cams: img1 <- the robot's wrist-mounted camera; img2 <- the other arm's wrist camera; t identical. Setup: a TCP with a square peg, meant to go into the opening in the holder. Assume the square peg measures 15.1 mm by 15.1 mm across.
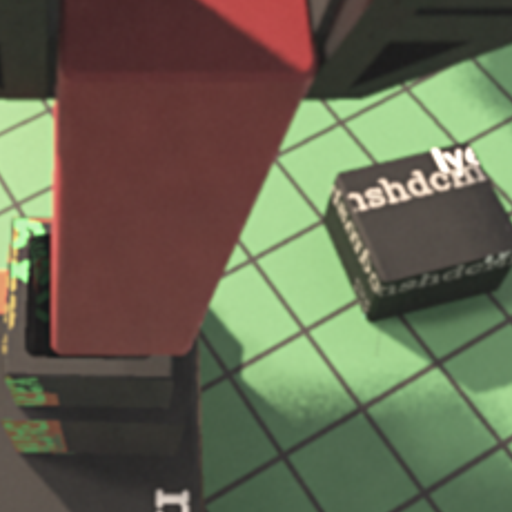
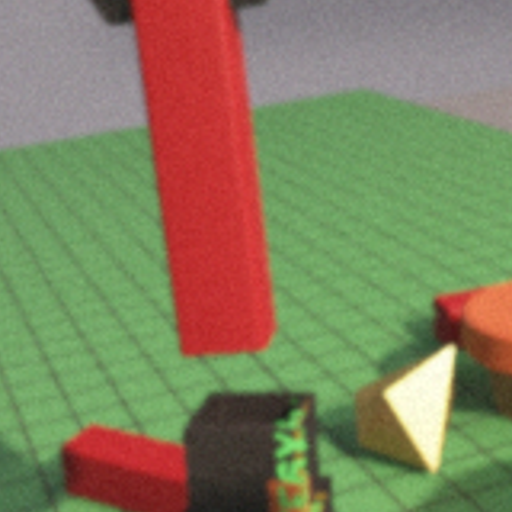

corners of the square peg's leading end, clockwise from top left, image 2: [198, 335], [275, 329], [264, 351], [181, 357]
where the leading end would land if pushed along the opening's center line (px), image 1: [119, 315]
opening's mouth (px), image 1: [89, 294]
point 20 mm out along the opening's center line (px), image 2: [244, 295]
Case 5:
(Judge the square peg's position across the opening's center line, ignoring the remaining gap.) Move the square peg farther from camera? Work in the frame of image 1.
Yes
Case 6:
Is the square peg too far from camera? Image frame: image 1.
No
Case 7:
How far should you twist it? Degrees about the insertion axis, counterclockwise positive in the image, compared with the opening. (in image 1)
-2
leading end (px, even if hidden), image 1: [119, 288]
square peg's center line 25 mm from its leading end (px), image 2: [211, 200]
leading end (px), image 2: [229, 343]
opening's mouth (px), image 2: [251, 408]
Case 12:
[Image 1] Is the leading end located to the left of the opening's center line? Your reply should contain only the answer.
no
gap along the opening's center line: 1.1 cm
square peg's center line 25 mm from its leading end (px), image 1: [135, 207]
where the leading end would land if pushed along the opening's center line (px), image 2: [233, 403]
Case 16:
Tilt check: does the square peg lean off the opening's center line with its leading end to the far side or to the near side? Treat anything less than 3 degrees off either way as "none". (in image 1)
none
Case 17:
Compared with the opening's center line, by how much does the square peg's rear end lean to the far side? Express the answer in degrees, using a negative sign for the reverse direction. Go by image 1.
1
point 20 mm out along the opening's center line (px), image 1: [85, 241]
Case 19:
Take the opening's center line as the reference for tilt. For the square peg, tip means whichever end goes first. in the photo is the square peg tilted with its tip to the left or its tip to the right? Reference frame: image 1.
left
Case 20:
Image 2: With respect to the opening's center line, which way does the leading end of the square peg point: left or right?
right
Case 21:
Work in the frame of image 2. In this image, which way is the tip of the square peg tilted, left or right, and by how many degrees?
Right, 4 degrees
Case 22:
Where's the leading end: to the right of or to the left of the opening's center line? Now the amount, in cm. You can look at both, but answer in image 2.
0.3 cm left
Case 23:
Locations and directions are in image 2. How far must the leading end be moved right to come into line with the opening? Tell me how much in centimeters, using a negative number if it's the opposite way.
0.3
